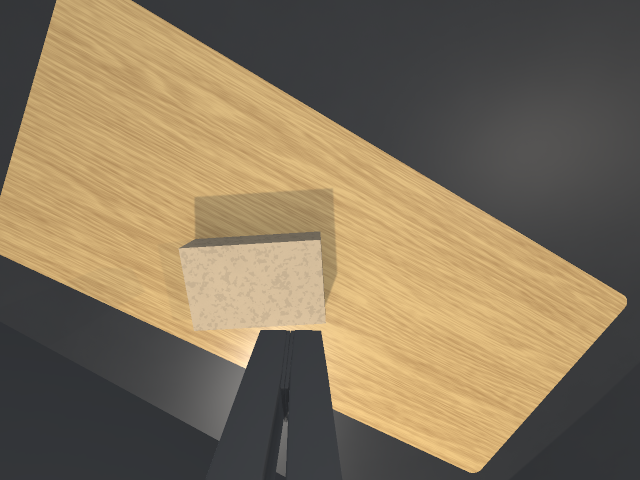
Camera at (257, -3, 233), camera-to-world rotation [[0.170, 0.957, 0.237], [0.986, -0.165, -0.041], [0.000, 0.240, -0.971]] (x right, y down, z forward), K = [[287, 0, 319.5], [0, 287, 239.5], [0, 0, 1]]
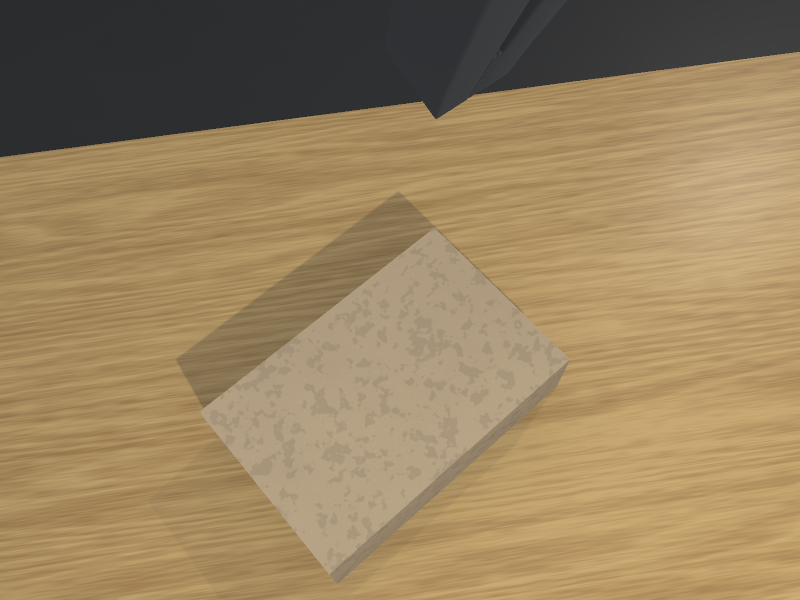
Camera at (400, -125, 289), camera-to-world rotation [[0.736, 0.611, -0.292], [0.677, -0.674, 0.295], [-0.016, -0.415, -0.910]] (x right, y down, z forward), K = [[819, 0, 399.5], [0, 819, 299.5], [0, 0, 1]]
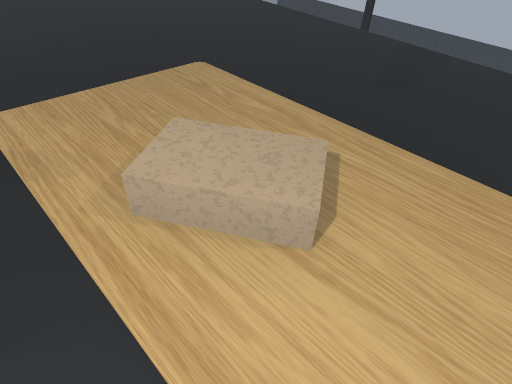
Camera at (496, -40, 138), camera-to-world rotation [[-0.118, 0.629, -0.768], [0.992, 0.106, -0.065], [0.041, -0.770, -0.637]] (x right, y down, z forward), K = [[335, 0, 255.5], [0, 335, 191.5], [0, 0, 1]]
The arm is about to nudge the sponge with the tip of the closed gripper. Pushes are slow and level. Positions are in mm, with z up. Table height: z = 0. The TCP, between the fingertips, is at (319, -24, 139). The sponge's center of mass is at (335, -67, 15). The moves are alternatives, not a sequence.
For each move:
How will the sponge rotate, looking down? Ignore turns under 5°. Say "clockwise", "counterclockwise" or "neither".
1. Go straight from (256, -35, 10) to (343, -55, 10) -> clockwise
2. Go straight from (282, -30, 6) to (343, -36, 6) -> clockwise
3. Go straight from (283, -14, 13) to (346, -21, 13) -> clockwise
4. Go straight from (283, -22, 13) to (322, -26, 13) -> clockwise
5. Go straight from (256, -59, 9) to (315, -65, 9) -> neither
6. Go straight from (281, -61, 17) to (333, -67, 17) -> neither
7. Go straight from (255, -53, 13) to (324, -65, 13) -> neither
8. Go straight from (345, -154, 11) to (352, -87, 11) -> counterclockwise
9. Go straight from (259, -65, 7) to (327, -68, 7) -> neither
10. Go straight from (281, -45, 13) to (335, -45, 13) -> clockwise
